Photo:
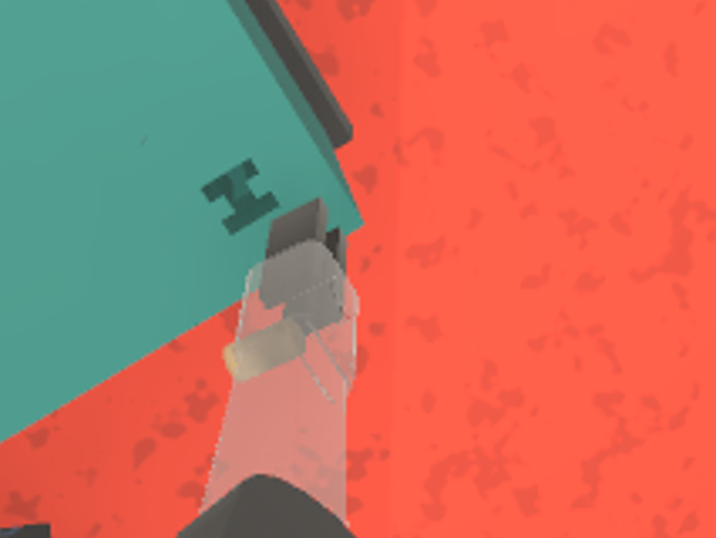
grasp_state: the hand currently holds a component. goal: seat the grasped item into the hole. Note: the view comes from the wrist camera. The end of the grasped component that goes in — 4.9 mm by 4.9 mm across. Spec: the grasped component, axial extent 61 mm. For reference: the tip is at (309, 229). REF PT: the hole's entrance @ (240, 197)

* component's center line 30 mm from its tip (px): (287, 422)
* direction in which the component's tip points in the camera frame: [0.10, -0.47, 0.88]
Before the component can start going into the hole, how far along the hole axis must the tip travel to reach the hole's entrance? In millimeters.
Unclear from nearly end-on: probably 0 to 8 mm. A side view would help.
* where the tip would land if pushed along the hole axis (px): (308, 226)
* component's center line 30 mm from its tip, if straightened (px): (341, 349)
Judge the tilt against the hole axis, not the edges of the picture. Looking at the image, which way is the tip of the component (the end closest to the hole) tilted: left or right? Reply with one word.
right
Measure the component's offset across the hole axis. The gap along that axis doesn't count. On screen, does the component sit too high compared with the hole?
No
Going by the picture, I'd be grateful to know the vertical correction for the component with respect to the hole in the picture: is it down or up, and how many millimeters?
Up, 2.7 mm
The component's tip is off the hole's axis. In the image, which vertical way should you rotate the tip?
Down
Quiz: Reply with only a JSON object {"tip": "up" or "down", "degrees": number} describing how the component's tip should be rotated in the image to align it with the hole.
{"tip": "down", "degrees": 11}
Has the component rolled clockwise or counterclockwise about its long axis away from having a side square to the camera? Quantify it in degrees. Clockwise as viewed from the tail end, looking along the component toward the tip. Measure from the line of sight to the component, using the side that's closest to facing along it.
counterclockwise, 36 deg
